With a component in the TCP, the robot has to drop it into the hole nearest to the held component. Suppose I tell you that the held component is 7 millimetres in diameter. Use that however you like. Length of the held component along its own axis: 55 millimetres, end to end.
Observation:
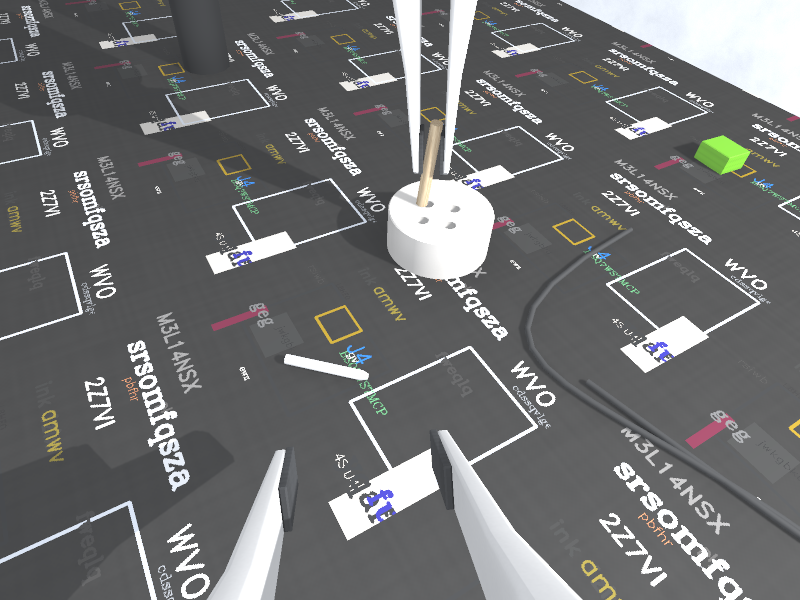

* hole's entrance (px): [427, 203]
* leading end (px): [421, 203]
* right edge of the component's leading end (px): [427, 204]
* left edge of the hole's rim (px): [421, 202]
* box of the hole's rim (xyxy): [421, 199, 433, 207]
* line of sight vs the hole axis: 54°
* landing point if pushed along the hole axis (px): [421, 204]
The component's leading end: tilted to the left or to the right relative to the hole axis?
left
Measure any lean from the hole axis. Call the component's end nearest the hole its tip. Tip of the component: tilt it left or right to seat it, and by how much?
Right by 4°
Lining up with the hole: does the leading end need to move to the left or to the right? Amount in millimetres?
3.5 mm right
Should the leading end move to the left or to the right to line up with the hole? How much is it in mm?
3.5 mm right
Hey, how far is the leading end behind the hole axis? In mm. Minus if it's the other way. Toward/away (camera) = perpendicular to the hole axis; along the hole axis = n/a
-1.2
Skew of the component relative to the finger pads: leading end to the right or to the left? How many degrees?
8° left
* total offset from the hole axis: 3.7 mm
